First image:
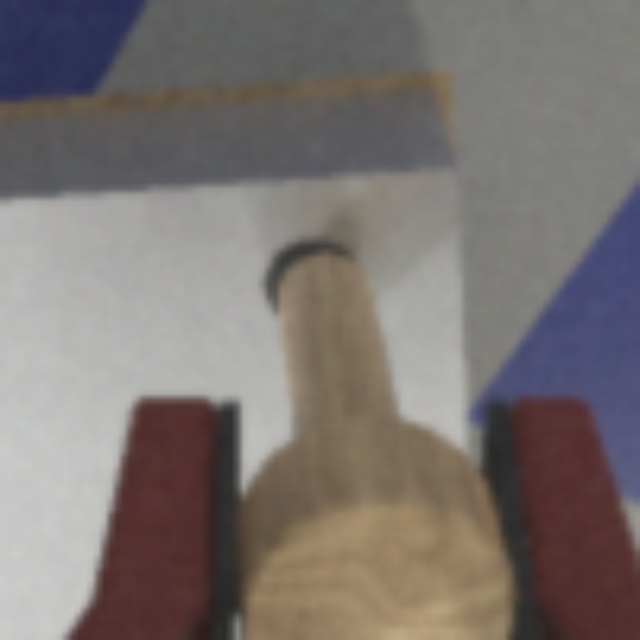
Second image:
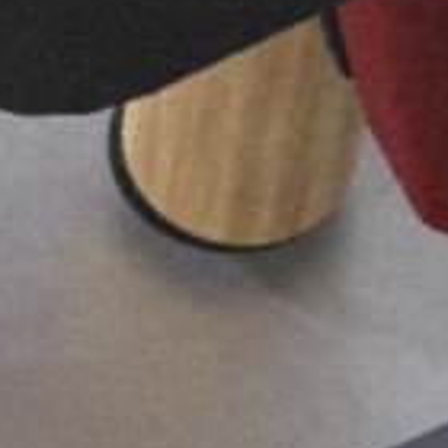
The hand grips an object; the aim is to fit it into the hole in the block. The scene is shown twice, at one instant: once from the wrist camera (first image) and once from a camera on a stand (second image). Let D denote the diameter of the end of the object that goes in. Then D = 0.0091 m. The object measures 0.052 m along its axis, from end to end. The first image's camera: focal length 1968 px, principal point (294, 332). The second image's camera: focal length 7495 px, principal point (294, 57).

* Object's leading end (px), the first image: (325, 298)
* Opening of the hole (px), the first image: (313, 284)
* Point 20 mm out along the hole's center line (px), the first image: (319, 377)
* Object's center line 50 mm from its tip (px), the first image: (376, 601)
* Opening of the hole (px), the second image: (228, 147)
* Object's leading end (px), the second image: (241, 138)
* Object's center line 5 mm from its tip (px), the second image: (253, 76)
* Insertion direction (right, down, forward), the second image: [-0.11, 0.52, 0.85]
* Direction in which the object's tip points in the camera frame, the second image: [-0.10, 0.48, 0.87]
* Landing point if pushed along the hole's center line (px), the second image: (234, 173)
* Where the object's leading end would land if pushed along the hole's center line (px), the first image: (324, 287)
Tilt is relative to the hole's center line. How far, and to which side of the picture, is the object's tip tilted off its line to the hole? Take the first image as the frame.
2.3° to the left
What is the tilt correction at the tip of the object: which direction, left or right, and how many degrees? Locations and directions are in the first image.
Right, 2.3°
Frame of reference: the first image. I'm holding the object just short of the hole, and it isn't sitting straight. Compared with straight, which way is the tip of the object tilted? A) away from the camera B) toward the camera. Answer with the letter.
B
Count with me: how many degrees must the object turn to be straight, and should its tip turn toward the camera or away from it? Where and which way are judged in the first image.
1.9 degrees, away from the camera.
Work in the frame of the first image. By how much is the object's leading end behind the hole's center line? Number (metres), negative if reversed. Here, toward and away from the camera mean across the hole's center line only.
+0.0004
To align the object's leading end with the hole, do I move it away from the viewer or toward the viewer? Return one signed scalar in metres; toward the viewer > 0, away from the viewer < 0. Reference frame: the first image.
+0.0004
